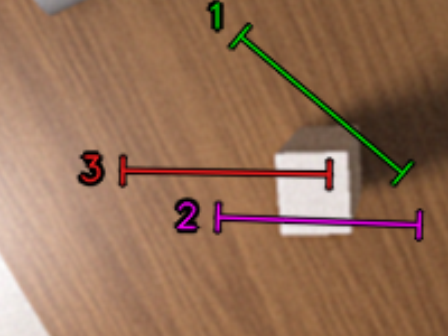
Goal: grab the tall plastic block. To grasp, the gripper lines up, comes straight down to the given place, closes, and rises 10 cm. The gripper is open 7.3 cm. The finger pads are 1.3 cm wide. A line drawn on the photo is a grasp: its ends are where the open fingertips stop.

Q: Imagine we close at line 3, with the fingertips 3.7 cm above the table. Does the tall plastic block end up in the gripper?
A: No.
